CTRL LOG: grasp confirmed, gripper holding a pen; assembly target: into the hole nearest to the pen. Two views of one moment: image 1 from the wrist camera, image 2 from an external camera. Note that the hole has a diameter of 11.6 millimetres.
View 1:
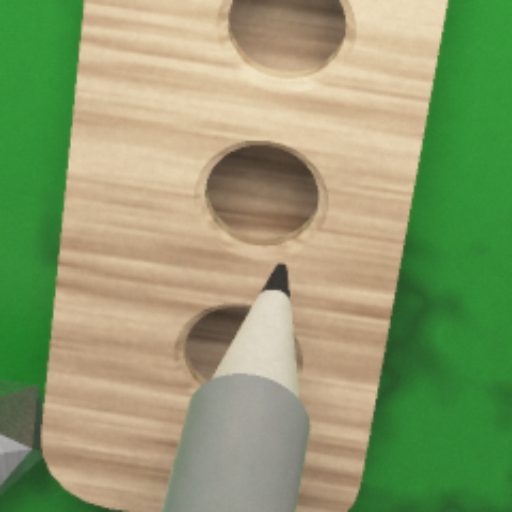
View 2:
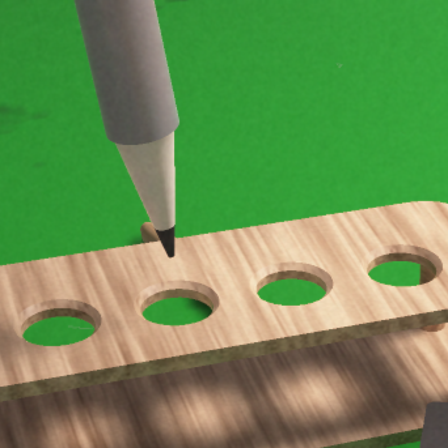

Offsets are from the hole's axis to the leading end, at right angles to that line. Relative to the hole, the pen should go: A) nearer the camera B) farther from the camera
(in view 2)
B
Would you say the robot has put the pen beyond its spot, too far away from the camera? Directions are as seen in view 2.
No
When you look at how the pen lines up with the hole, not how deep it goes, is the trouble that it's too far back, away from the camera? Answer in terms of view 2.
No
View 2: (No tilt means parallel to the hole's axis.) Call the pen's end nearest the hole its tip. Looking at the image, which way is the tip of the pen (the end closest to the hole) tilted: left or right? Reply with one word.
right
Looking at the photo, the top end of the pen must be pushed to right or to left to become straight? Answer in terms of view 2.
right
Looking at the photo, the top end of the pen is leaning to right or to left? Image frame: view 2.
left
